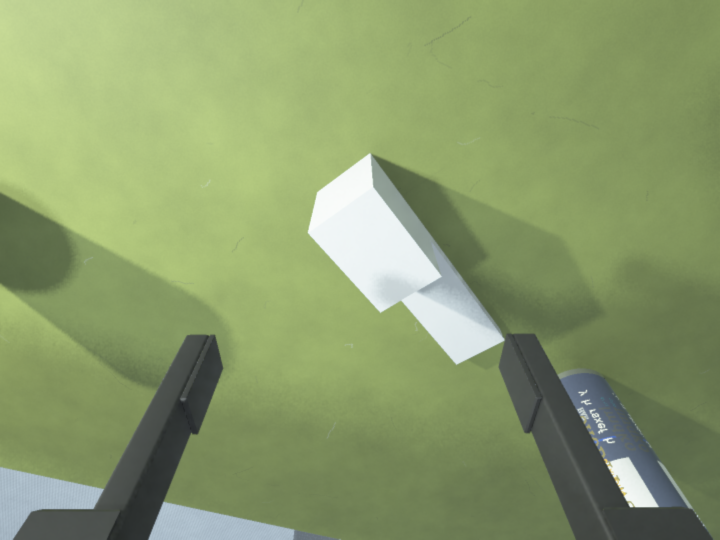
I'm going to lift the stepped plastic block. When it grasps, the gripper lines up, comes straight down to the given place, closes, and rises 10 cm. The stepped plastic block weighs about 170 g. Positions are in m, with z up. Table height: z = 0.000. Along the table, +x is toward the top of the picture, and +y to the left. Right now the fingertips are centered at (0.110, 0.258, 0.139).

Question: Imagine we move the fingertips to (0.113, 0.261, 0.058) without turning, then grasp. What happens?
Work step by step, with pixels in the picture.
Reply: Open fingertips: (261, 230) and (448, 229)
Their height above the table: 0.058 m
Way in: clear.
Between the pads: nothing. They close 0.004 m short of it.
Answer: The fingers miss it, and close on air.

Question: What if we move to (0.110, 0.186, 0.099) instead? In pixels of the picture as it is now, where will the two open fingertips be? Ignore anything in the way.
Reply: (427, 283) and (652, 282)

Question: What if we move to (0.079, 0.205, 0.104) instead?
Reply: (378, 347) and (588, 346)

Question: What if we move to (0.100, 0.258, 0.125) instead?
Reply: (235, 344) and (485, 343)

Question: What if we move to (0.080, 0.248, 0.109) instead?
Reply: (276, 354) and (491, 354)
